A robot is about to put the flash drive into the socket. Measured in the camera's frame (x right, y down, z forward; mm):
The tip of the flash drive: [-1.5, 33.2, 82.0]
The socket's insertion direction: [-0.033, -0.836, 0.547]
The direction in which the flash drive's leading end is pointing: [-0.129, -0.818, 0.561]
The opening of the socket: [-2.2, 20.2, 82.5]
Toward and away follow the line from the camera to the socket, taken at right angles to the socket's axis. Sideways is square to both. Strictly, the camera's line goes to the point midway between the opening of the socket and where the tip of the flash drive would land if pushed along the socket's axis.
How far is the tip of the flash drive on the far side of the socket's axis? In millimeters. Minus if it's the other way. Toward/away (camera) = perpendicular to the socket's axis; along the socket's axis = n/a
7
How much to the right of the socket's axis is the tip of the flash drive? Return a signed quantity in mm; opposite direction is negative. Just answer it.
0
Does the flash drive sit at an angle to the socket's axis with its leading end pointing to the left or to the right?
left
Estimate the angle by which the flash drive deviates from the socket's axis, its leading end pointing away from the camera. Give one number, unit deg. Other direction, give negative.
1.4
